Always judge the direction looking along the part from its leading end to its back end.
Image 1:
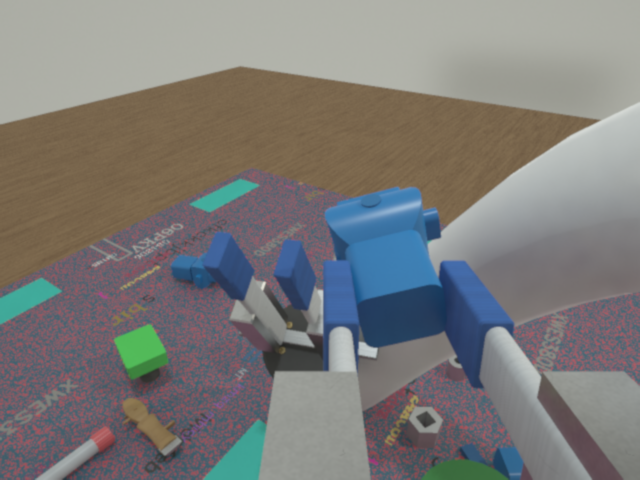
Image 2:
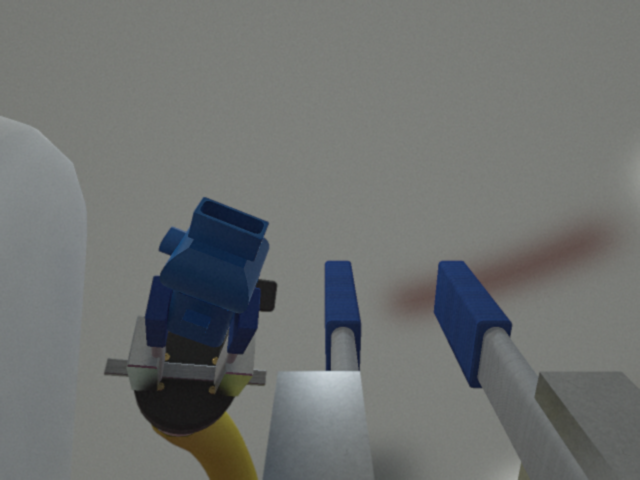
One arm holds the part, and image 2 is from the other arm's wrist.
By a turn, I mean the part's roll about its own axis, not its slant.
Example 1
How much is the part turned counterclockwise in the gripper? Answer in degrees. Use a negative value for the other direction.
-14.5
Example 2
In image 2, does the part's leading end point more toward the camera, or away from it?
toward
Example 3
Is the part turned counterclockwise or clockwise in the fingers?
clockwise
